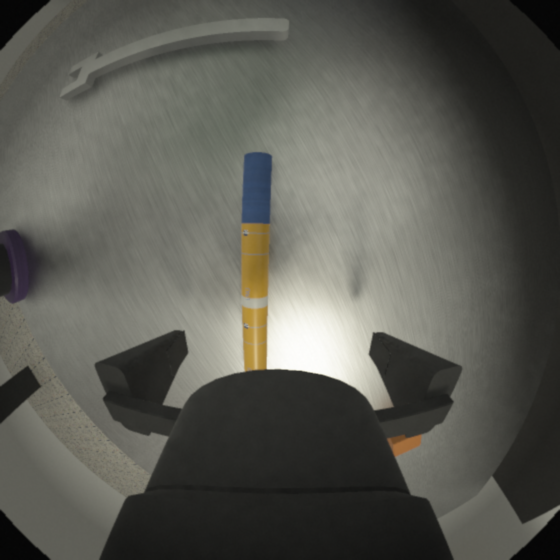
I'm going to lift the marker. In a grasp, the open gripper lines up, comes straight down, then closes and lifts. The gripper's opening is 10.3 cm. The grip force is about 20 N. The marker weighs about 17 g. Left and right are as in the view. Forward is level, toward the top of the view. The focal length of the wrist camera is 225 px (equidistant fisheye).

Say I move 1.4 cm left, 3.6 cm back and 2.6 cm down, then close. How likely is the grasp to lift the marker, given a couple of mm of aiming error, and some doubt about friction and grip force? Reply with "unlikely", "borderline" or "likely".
likely

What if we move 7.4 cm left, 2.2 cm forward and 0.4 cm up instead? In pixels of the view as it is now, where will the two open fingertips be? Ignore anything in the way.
(84, 302) and (231, 312)

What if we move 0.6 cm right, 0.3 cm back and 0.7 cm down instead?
(200, 340) and (374, 340)
